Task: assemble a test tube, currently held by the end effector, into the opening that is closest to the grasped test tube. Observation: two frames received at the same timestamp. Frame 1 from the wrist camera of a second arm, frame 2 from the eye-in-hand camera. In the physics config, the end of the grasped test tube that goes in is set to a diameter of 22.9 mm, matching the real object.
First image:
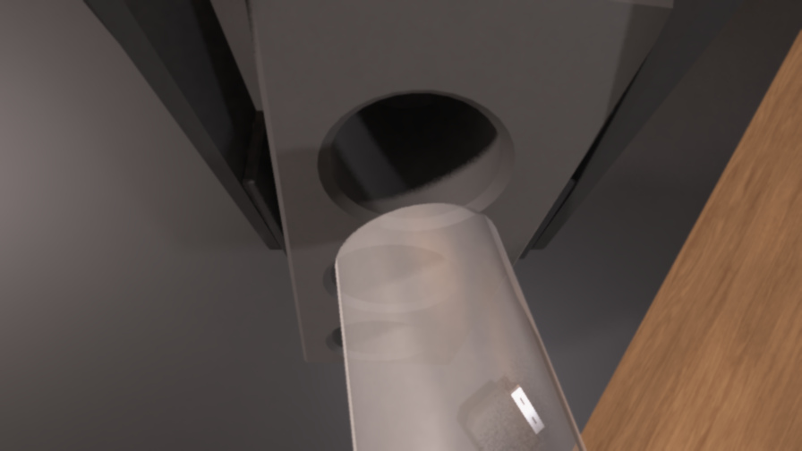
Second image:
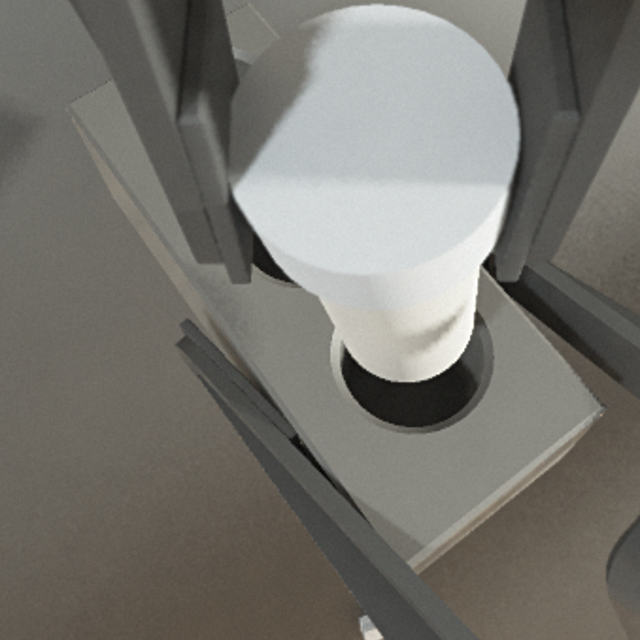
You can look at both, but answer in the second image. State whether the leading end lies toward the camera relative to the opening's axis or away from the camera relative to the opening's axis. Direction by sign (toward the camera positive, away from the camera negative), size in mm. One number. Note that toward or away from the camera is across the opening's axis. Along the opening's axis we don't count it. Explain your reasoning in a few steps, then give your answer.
The second image: leading end at (405, 316), opening at (412, 352)
The first image: leading end at (416, 253), opening at (415, 173)
Let g be the gap along the axis, d the offset away from the second image's camera, and s the offset to the right in the second image
s ≈ -1.9 mm
In the second image it looks 5.9 mm out along the axis: 0.32 g + 0.95 d + 0.02 s = 5.9
In the first image it looks 11.1 mm out along the axis: 0.72 g + 0.38 d - 0.58 s = 11.1
Solving: g = 12.9 mm, d = 1.9 mm
=> -1.9
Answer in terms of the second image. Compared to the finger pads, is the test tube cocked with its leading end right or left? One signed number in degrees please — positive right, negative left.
5
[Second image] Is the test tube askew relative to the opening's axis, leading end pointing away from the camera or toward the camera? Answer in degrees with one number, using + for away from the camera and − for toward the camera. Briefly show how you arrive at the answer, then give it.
If it were straight, the test tube would be seen about 21° from end-on
It's seen about 13° from end-on
Its back end leans 21 - 13 = 8° toward the camera, so its leading end points away from the camera
=> 8
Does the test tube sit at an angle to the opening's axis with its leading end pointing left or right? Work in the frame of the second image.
right
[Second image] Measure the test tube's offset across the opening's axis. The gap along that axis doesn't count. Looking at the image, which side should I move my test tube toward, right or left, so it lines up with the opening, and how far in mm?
Right, 1.9 mm
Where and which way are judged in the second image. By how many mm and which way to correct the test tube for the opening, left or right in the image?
1.9 mm right
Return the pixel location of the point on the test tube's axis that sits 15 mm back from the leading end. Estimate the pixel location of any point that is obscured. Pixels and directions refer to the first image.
(441, 354)
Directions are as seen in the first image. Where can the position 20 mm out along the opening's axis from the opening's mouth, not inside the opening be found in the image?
(422, 289)
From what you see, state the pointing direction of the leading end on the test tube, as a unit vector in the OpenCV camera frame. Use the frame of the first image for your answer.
[-0.17, -0.77, 0.61]
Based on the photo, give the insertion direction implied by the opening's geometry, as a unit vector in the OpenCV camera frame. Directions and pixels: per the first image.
[-0.02, -0.81, 0.59]
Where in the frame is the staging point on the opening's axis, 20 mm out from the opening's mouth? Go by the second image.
(418, 313)
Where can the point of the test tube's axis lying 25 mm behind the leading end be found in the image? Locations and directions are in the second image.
(398, 276)
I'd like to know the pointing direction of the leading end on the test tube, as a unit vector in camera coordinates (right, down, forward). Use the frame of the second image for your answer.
[0.10, 0.33, 0.94]
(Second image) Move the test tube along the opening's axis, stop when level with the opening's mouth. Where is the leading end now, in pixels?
(403, 340)
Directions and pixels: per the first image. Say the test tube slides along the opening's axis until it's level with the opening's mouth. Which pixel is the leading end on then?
(412, 185)
